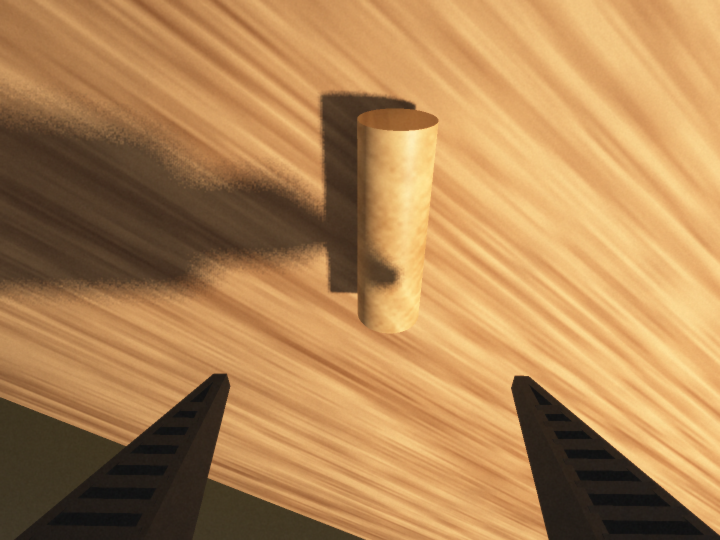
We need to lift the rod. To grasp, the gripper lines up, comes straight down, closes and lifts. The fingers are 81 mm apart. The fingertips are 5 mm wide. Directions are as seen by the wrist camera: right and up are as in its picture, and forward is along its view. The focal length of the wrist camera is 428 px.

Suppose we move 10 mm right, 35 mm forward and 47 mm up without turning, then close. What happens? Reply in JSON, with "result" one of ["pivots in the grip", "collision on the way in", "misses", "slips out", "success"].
{"result": "success"}

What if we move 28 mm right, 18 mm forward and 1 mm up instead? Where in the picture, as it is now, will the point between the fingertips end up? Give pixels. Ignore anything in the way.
[452, 362]

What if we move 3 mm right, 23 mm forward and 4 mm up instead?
[376, 352]

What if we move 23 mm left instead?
[287, 381]
